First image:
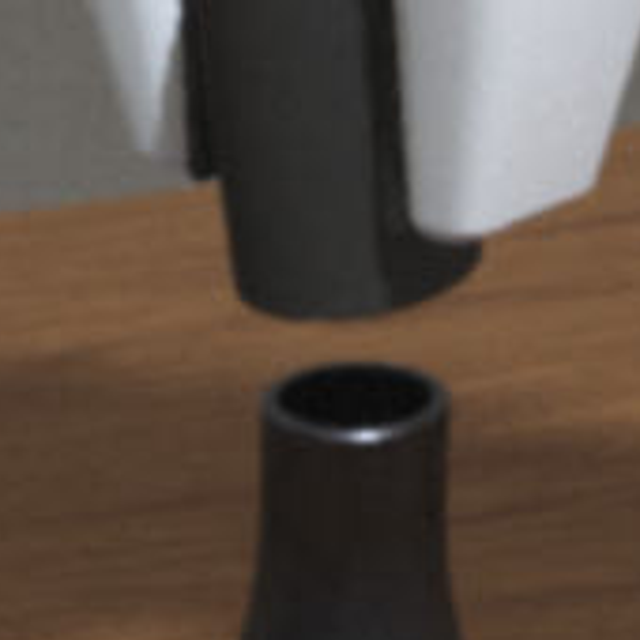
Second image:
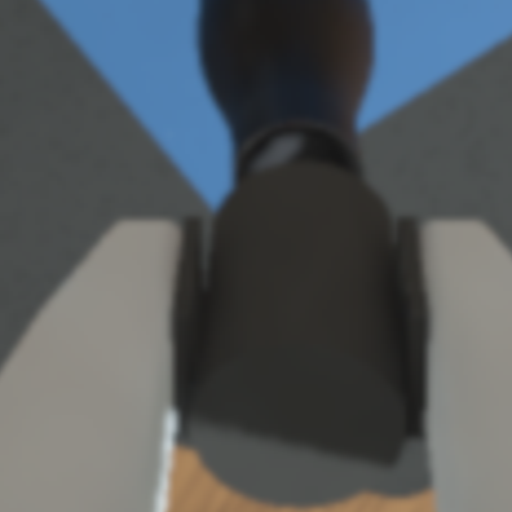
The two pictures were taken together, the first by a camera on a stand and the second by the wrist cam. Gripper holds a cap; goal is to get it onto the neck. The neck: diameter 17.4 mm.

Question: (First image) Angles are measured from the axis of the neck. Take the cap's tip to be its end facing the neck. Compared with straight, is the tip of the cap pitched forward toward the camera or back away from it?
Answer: The tip is pitched back away from the camera.

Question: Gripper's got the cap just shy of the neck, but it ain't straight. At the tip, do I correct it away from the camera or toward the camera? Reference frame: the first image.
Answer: Toward

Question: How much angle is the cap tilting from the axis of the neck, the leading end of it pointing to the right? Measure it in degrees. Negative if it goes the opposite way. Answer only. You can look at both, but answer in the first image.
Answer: 7

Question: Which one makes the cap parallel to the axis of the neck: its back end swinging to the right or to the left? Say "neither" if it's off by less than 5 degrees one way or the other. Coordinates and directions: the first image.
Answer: right
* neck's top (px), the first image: (354,396)
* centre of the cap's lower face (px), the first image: (357,269)
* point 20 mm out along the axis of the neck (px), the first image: (357,190)
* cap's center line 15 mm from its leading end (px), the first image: (338,113)
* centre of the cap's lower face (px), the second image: (303,235)
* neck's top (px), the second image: (298,182)
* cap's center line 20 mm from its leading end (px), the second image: (299,354)
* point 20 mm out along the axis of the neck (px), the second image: (305,271)
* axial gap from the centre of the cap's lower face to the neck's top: 0.0125 m
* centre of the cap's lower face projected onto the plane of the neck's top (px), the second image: (298,182)
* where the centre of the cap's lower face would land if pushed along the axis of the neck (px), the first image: (355,396)

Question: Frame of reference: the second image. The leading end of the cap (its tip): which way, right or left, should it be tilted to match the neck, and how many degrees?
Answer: Left, 4°

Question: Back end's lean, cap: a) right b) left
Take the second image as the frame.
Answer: b
